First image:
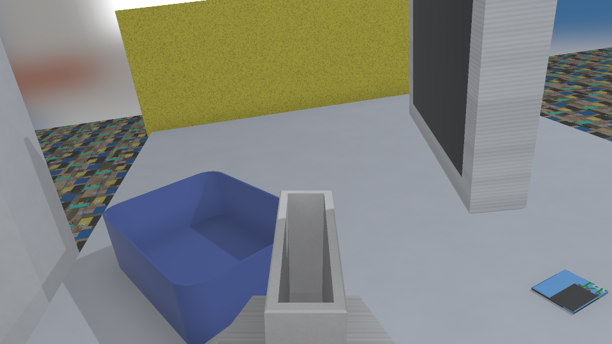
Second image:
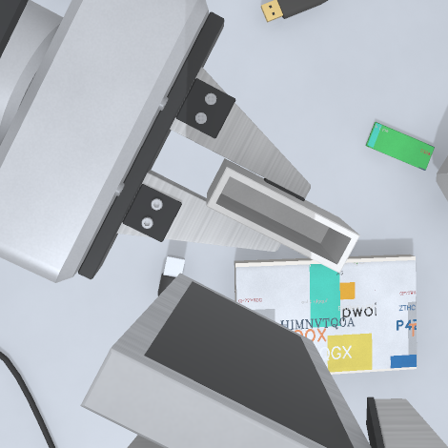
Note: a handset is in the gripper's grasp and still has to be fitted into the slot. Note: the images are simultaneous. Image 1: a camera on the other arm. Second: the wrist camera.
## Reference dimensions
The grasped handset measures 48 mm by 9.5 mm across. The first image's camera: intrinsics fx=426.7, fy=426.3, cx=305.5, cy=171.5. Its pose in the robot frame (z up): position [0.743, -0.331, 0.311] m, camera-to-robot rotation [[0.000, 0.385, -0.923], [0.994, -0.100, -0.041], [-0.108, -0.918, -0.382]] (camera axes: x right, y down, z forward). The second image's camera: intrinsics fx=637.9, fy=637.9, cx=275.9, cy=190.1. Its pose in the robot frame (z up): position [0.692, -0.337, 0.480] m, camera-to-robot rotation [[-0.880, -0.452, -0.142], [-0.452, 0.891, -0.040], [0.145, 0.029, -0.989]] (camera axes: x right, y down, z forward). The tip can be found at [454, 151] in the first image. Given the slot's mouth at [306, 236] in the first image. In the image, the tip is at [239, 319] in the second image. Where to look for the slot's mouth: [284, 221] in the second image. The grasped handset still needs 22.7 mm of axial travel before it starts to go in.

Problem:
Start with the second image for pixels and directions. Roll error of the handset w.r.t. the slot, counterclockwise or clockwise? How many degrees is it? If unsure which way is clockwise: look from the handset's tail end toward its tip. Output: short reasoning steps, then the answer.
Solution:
Across its tip, its midline runs from [174, 286] to [303, 352]
Matched to the slot, that would run from [174, 286] to [304, 352]
So it's rolled about 0°
Answer: 0°
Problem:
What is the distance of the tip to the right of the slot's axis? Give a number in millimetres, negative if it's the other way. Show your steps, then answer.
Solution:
Tip at [239, 319], slot at [284, 221]
Gap along the axis ≈ 22.7 mm
Pushed straight in, it lands at [236, 299]
Its miss has a component of 47.8 px left
Scale that way ≈ 2.79 px/mm
Offset = 47.8 / 2.79 = 17.1 mm
Answer: -17.1
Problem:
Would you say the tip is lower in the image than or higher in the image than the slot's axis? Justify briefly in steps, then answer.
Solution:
Tip at [239, 319], slot at [284, 221]
Gap along the axis ≈ 22.7 mm
Pushed straight in, it lands at [236, 299]
Its miss has a component of 76.7 px toward the bottom of the picture
Scale that way ≈ 2.74 px/mm
Offset = 76.7 / 2.74 = 28.0 mm
Answer: Lower
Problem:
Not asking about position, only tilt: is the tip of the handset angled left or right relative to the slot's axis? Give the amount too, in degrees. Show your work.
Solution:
Tip at [239, 319]
50 mm back along its center line: [239, 355]
If it were straight, that would be at [248, 386]
The difference has a component of 8.2 px left
At about 4.07 px/mm, that's 8.2 / 4.07 = 2.0 mm
Its tail end leans asin(2.0 / 50) = 2° that way, so its tip points right
Answer: 2° right
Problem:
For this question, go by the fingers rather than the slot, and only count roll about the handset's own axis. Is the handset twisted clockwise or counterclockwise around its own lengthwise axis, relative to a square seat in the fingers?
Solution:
Clockwise
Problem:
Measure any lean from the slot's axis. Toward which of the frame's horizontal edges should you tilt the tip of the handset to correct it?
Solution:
Toward the top edge
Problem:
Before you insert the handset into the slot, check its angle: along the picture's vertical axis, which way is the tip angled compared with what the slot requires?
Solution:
Down
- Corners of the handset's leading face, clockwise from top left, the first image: [411, 115], [443, 112], [521, 208], [471, 213]
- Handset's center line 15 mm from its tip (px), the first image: [457, 86]
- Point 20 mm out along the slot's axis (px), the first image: [306, 159]
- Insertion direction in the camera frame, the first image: [0.00, 0.92, 0.38]
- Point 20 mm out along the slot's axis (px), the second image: [291, 232]
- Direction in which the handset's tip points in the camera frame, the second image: [-0.06, 0.03, 1.00]
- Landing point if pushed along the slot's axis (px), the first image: [441, 240]
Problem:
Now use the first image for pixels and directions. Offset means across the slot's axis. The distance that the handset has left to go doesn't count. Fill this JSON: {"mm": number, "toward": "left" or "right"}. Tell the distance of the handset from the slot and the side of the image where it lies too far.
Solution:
{"mm": 32.6, "toward": "right"}
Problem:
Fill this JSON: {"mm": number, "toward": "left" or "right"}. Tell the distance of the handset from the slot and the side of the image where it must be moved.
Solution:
{"mm": 32.6, "toward": "left"}
